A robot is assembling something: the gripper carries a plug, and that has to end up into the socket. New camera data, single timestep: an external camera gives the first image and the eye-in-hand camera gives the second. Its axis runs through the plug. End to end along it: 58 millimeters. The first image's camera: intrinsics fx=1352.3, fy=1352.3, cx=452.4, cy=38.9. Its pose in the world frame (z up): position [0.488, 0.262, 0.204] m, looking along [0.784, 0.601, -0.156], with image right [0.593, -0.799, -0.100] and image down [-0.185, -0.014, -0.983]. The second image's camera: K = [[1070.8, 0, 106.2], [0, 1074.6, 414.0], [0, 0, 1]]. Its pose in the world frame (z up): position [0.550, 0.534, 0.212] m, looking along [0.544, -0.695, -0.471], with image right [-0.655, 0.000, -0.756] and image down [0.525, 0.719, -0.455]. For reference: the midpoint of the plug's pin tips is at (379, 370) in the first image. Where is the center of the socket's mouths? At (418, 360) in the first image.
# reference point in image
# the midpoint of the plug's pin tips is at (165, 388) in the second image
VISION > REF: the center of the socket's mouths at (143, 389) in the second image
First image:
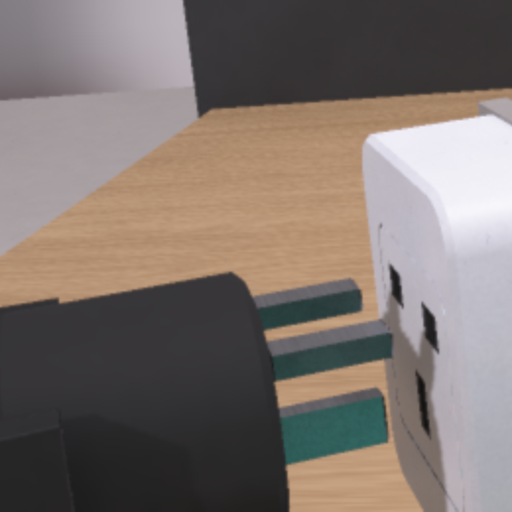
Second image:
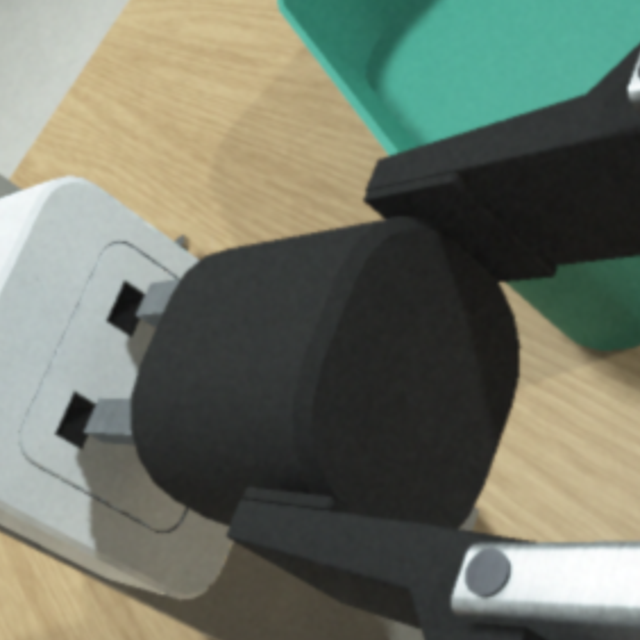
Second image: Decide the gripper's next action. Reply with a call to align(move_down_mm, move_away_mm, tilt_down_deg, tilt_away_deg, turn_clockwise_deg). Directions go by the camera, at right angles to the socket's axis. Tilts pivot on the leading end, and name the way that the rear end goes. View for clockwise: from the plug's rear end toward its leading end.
align(0.2, -0.3, 0, 0, 0)
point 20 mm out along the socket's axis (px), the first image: (297, 385)
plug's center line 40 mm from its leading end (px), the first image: (128, 423)
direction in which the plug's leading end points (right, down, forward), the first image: [0.96, -0.14, 0.26]
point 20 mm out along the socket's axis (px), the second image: (211, 389)
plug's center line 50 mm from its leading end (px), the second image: (378, 386)
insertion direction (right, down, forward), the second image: [-0.52, -0.02, 0.85]
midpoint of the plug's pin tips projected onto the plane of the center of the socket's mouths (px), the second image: (145, 388)
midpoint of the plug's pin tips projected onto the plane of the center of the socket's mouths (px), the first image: (418, 362)
